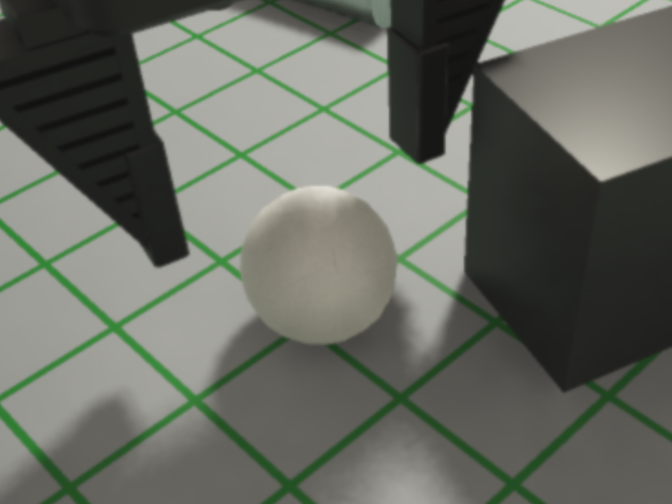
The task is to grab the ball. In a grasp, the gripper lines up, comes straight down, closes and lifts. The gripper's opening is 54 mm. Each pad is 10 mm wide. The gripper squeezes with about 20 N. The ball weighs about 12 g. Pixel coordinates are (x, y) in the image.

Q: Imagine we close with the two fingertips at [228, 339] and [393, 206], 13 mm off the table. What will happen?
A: It's held firmly, and lifts cleanly.
